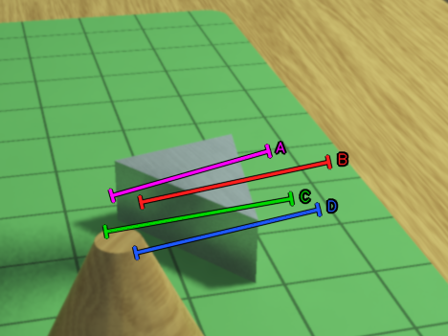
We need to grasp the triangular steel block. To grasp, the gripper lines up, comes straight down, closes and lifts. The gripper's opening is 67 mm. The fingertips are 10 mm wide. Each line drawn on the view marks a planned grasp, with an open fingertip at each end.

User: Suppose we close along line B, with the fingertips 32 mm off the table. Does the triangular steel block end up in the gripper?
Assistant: No
